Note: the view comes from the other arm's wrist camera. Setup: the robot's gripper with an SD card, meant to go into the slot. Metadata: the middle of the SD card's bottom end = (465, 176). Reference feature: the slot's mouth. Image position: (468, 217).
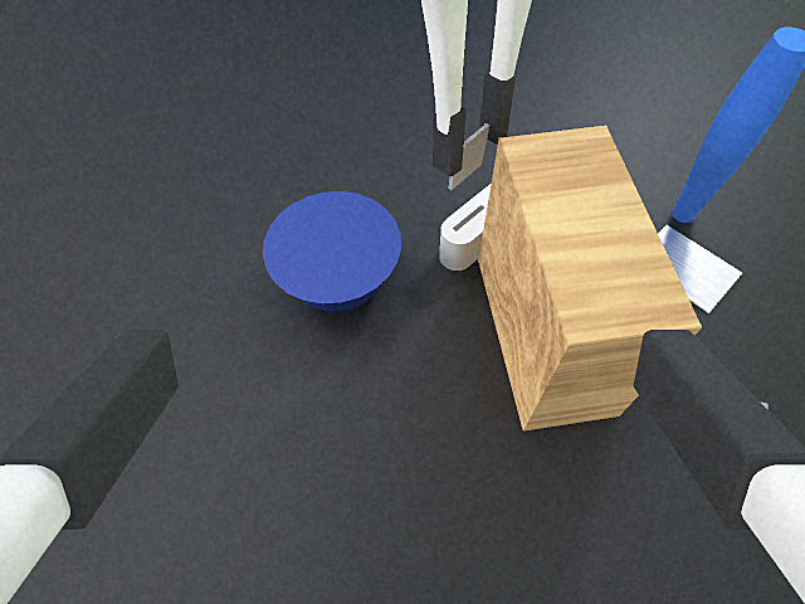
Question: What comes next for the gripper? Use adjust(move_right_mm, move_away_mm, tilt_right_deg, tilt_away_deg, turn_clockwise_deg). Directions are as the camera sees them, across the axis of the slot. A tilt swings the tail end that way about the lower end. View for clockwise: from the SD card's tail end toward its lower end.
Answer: adjust(4.9, -3.9, -2, 7, 0)
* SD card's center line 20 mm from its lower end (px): (469, 153)
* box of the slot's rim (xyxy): [452, 204, 485, 231]
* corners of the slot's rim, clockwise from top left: (452, 228), (481, 204), (485, 207), (456, 231)
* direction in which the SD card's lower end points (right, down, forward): [0.00, 0.39, 0.92]
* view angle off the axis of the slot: 39°
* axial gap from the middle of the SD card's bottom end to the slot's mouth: 29.5 mm
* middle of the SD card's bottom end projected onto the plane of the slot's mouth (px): (461, 211)
